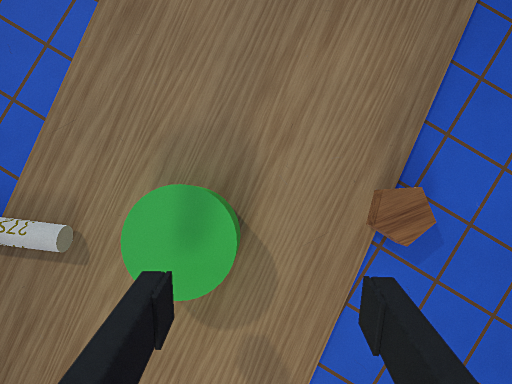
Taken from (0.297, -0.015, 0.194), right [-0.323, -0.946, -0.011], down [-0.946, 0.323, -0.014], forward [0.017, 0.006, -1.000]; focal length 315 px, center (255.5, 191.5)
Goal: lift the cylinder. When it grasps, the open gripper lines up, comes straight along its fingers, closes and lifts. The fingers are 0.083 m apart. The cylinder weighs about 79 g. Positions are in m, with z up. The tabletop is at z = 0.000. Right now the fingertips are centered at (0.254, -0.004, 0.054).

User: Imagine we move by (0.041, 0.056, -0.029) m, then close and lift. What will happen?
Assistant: A finger hits the cylinder on the way in.

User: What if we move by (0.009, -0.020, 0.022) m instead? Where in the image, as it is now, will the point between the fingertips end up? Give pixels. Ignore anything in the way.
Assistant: (310, 277)

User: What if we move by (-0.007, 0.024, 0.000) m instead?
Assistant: (219, 328)

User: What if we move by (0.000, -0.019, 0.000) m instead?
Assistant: (307, 283)

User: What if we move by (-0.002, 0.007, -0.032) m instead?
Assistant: (254, 285)

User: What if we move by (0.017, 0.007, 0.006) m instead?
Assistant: (239, 267)
